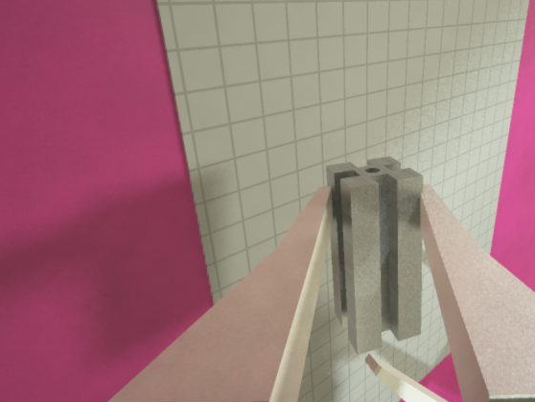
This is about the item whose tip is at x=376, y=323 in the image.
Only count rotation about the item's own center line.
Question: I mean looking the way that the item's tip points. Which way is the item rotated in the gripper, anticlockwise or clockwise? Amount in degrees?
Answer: Anticlockwise, 23°
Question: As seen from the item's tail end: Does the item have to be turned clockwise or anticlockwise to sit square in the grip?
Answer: Clockwise
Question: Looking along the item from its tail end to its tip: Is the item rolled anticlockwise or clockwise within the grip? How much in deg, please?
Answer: Anticlockwise, 23°
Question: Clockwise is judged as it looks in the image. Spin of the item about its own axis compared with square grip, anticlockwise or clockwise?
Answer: Anticlockwise
